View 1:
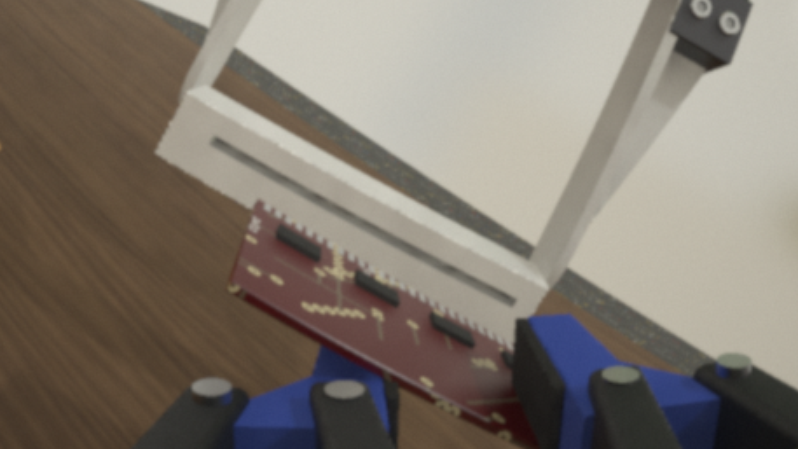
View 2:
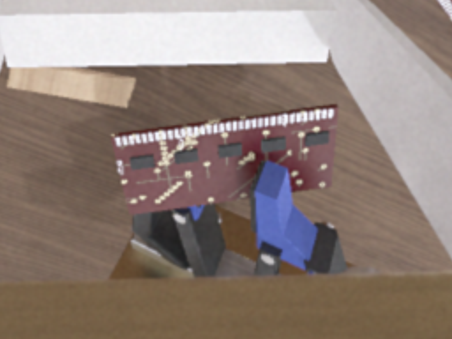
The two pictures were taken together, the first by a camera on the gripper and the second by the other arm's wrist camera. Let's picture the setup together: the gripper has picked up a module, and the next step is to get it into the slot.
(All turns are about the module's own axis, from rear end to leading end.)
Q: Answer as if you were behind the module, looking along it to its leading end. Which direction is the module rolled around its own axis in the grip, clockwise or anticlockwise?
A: clockwise

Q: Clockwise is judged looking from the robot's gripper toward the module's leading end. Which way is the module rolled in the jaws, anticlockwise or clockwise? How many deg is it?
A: clockwise, 32°
